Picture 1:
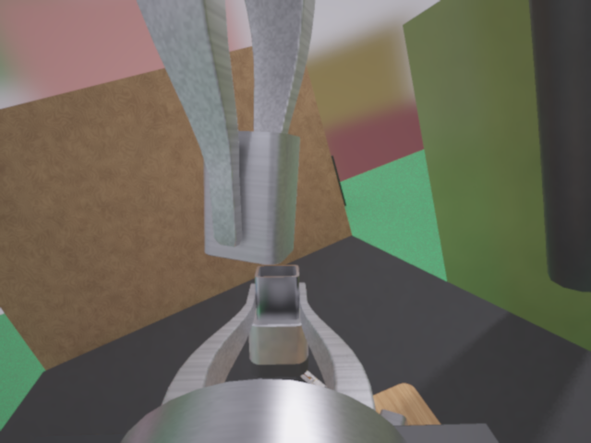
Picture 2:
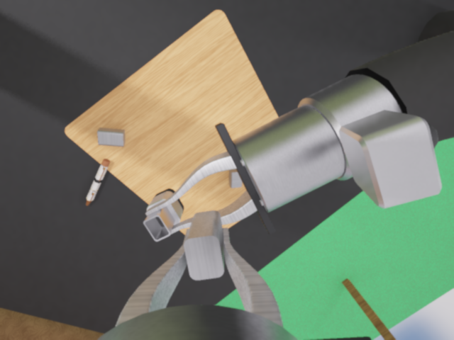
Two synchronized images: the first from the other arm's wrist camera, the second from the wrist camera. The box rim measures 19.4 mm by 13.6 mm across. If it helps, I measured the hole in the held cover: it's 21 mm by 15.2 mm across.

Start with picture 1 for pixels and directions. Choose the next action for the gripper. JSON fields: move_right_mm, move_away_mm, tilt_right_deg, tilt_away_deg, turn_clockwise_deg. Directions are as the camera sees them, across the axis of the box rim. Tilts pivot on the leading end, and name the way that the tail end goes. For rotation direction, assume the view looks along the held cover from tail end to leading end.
{"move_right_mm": 9.4, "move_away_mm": 40.5, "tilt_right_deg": -4, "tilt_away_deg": 0, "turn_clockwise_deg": -18}

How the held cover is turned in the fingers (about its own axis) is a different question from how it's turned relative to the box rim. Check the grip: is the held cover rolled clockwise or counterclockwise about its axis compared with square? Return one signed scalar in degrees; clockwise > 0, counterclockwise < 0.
-8

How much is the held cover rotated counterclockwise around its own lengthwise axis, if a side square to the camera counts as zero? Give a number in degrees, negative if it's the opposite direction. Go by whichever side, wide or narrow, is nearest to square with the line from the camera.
-24
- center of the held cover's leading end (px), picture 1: (250, 250)
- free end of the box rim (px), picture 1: (277, 270)
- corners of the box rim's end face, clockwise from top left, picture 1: (257, 265), (298, 264), (299, 276), (254, 277)
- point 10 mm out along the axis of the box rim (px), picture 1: (276, 249)
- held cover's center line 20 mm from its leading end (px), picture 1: (252, 183)
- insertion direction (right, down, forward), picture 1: [0.01, 0.97, 0.24]
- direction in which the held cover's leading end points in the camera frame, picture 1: [-0.06, 0.97, 0.22]
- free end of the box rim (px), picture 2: (157, 228)
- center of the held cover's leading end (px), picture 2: (208, 228)
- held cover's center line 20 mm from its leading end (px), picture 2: (206, 244)
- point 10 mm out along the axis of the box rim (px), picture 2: (153, 235)
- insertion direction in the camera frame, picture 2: [-0.05, -0.25, 0.97]
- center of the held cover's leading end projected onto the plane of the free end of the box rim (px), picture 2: (209, 211)
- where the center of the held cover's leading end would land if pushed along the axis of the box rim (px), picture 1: (253, 323)

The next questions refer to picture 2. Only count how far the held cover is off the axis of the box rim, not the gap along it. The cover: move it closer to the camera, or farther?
Farther

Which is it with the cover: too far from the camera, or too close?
Too close to the camera, 24 mm.
